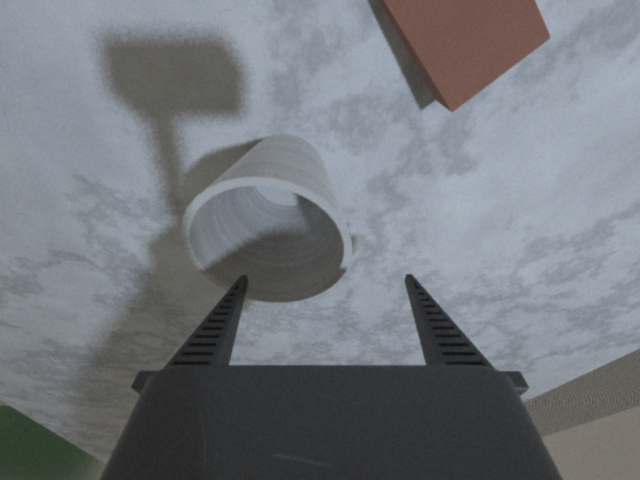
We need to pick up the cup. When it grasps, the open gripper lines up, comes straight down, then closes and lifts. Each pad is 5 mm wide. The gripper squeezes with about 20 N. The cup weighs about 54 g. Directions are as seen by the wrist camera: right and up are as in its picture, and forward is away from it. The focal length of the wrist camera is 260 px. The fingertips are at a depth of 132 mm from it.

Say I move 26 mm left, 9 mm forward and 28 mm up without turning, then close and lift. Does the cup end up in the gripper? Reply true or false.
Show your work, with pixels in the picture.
Open fingertips: (204, 223) and (351, 222)
Their height above the table: 49 mm
Way in: clear.
The fingers overlap it by 28 mm from their tips.
Width at the pads: 74 mm
Once gripped, the pads press on it about 5° from head-on.
Weight: about 54 g
Center of mass: (280, 203), 5 mm horizontally from the middle of where it's gripped
The pads can hold that.
Answer: true
